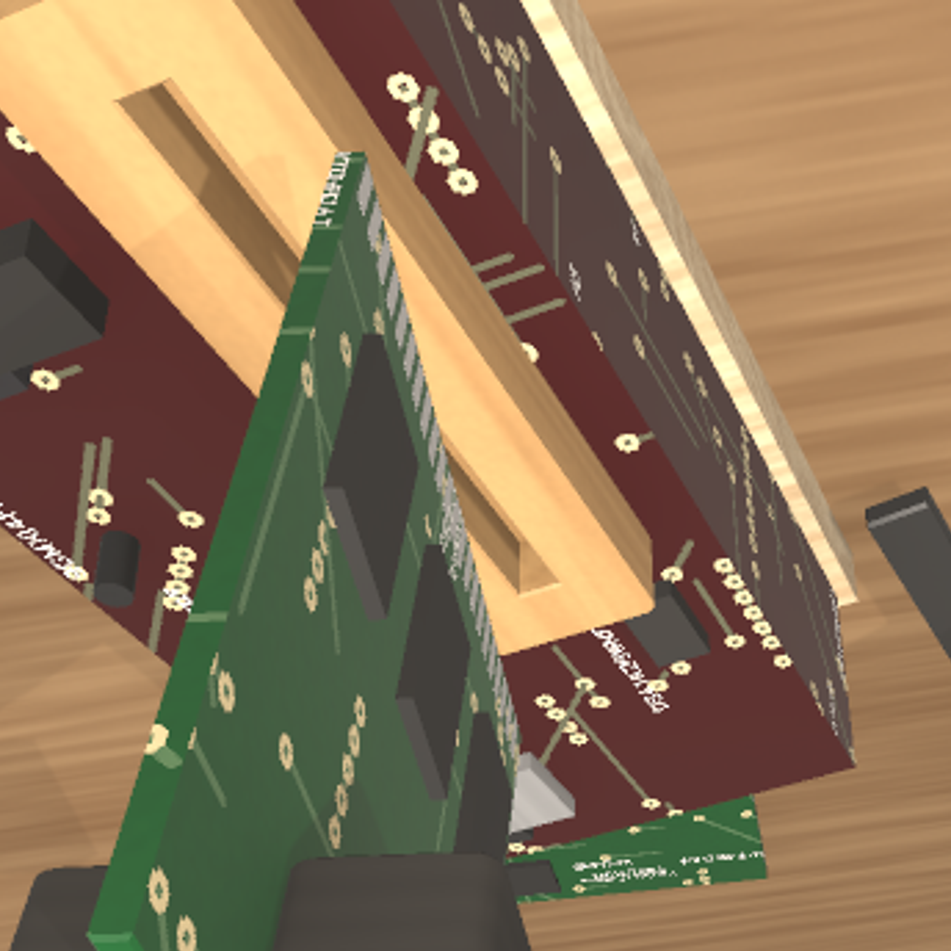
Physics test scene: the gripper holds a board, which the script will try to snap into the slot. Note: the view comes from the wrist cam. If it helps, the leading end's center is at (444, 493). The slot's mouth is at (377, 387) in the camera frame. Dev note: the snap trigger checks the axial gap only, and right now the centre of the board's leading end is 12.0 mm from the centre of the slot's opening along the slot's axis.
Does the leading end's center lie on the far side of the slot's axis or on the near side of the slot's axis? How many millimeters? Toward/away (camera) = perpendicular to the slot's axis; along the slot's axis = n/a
Near side, 3.1 mm
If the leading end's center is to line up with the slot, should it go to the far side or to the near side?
Far side
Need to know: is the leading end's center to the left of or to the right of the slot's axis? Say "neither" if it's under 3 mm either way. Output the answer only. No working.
Right
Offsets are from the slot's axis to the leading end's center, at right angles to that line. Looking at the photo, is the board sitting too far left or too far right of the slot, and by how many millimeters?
Too far right, 4.7 mm
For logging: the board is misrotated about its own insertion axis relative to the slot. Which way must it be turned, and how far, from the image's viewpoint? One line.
counterclockwise 18 degrees
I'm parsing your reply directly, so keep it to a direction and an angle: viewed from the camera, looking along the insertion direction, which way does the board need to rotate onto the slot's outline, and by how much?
counterclockwise 18°
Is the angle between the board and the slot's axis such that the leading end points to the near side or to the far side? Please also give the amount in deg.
Far side, 9°
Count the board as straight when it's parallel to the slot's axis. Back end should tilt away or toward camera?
away
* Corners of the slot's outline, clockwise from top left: (116, 104), (170, 83), (558, 584), (519, 596)
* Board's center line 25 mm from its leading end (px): (393, 764)
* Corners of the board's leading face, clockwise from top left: (338, 156), (367, 155), (520, 732), (499, 732)
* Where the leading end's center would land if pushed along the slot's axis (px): (448, 363)
